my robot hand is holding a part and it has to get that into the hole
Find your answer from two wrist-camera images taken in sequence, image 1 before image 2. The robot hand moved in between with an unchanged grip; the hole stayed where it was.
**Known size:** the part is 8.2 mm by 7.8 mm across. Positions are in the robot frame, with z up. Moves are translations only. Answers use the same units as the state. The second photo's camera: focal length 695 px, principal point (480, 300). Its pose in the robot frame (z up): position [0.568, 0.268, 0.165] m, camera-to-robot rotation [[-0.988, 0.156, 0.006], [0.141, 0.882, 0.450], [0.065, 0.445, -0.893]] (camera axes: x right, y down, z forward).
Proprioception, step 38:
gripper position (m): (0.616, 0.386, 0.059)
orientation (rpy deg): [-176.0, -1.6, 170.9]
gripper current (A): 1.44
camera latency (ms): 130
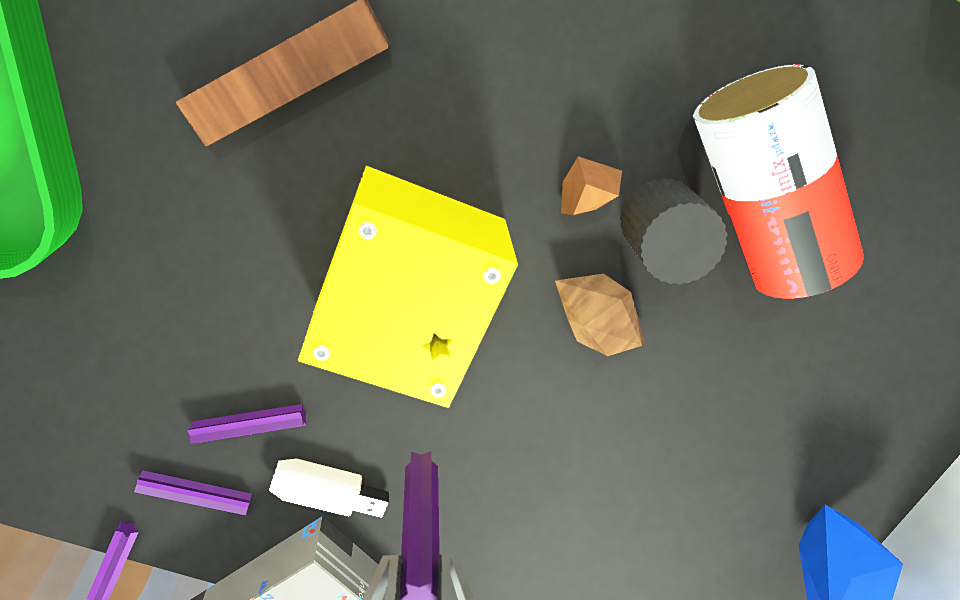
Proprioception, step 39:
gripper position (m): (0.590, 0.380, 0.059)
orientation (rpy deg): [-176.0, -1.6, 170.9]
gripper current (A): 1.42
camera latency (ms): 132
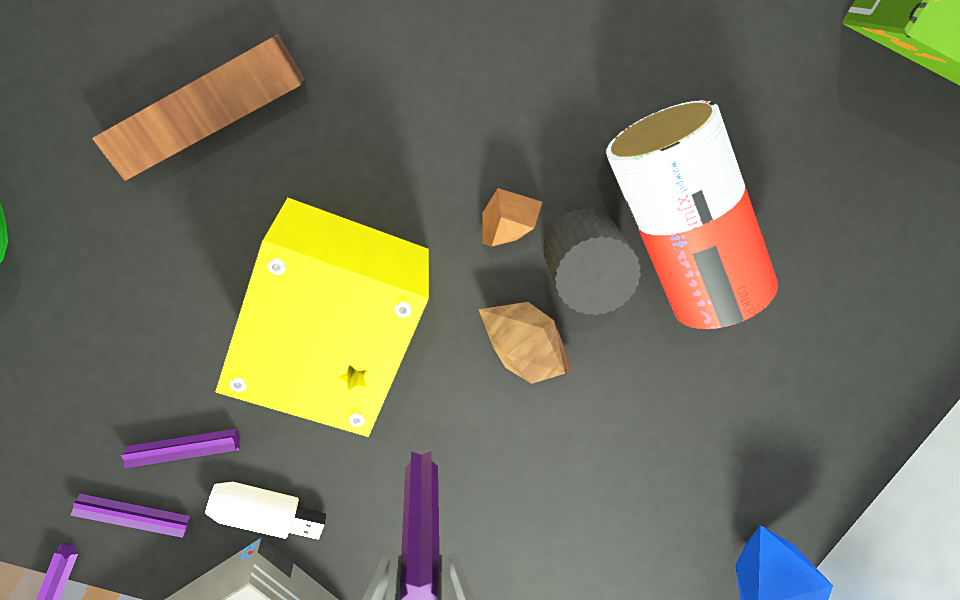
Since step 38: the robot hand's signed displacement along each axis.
(-0.026, -0.006, 0.000)
